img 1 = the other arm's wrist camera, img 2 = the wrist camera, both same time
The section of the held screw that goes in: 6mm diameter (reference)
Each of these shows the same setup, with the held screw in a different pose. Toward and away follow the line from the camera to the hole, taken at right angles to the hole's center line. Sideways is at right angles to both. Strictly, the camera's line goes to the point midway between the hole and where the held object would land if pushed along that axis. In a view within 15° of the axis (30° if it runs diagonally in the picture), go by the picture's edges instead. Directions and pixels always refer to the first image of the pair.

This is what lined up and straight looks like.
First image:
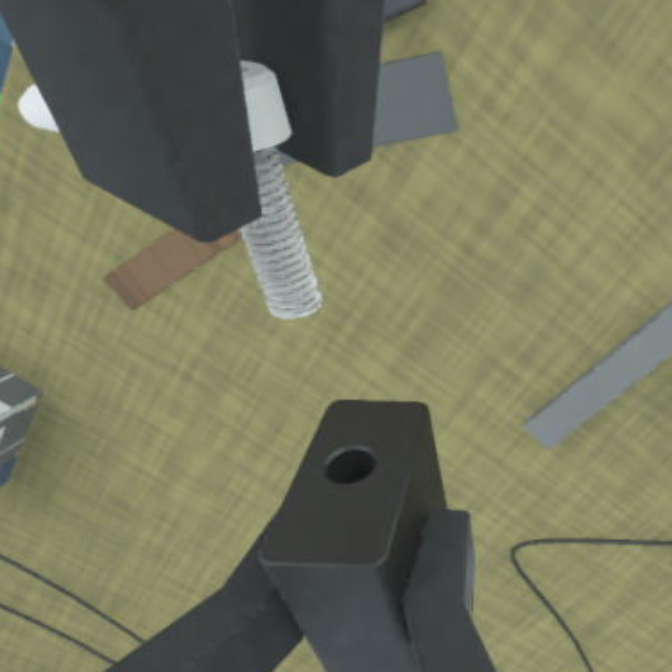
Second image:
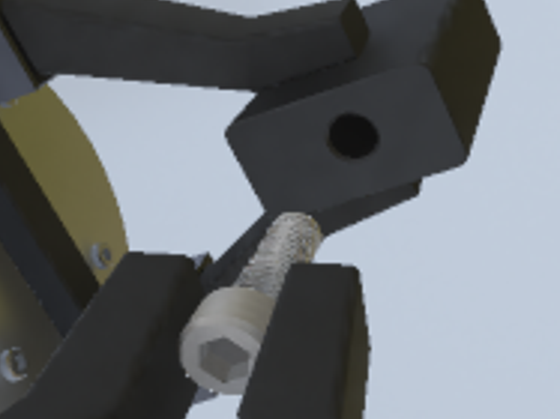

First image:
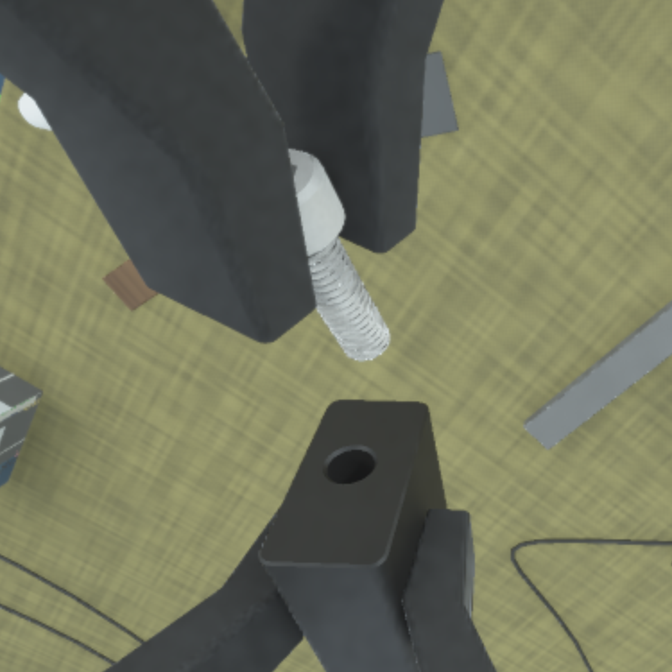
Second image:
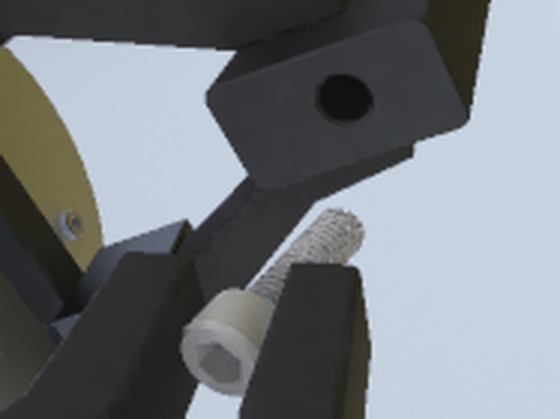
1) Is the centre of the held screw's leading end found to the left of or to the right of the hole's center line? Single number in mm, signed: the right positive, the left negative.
6.6
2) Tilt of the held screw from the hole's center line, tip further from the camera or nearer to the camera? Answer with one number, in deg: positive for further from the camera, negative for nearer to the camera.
13
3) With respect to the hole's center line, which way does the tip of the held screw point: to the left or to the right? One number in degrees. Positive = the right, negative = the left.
12
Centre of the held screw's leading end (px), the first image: (367, 342)
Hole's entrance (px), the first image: (350, 464)
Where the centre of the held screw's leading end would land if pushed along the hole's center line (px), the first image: (397, 460)

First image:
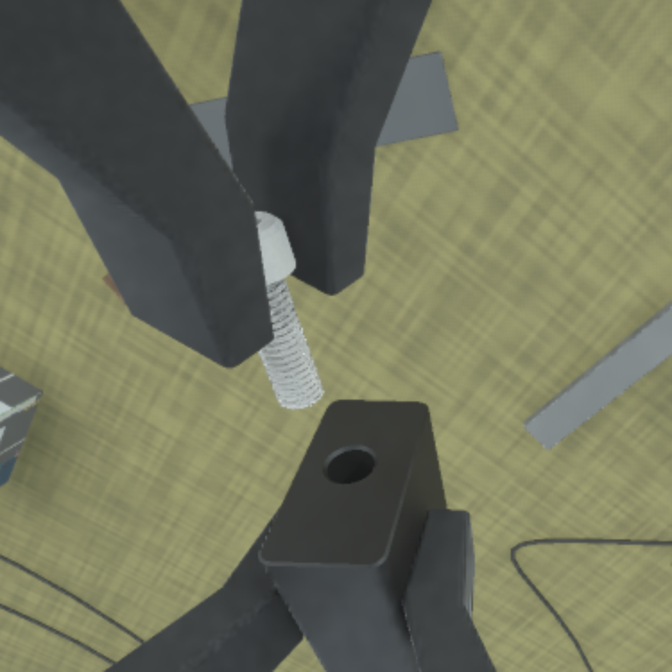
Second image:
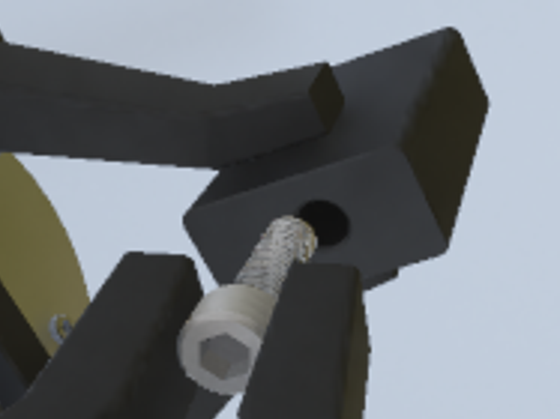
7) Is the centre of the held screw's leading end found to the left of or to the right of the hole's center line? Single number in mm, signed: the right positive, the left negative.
-3.0
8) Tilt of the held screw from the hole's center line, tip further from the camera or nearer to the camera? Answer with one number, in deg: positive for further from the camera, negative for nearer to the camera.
-3
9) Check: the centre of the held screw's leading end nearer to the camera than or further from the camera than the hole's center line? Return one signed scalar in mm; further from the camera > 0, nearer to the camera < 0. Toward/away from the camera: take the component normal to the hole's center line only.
3.6
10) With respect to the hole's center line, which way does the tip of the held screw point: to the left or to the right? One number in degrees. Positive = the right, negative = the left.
0
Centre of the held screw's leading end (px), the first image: (301, 396)
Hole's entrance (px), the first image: (350, 464)
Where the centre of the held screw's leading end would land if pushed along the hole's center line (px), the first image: (323, 455)
